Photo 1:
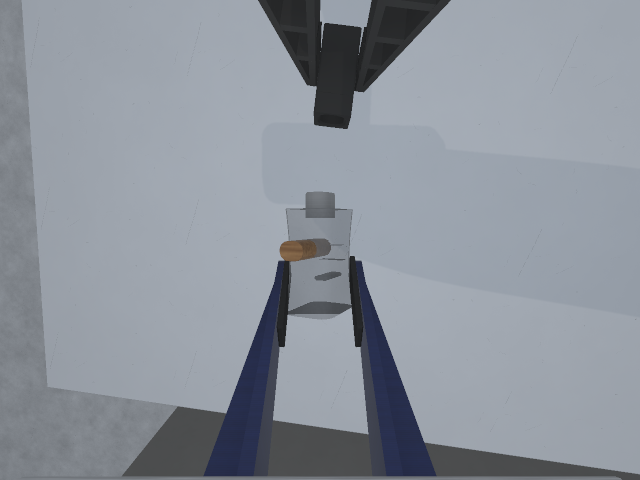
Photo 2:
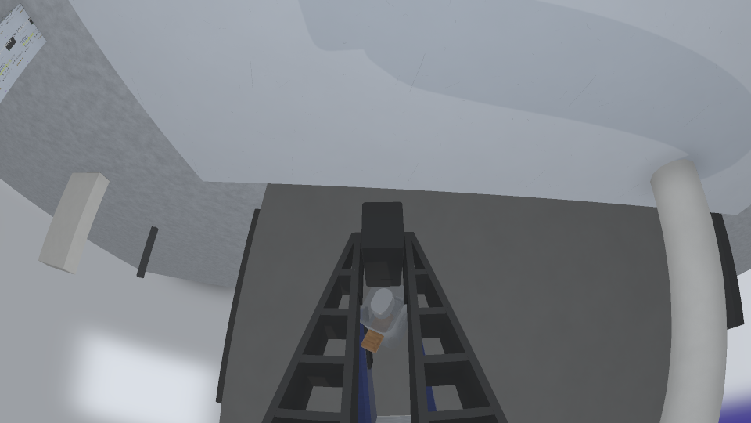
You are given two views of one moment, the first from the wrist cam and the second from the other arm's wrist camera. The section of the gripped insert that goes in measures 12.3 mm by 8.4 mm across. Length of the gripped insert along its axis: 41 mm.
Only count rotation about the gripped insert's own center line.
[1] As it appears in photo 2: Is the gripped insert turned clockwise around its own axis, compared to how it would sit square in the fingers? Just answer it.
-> Yes

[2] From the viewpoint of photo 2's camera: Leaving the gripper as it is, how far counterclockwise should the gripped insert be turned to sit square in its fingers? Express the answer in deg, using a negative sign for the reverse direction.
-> 26.6

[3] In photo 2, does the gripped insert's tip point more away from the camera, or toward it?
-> Toward
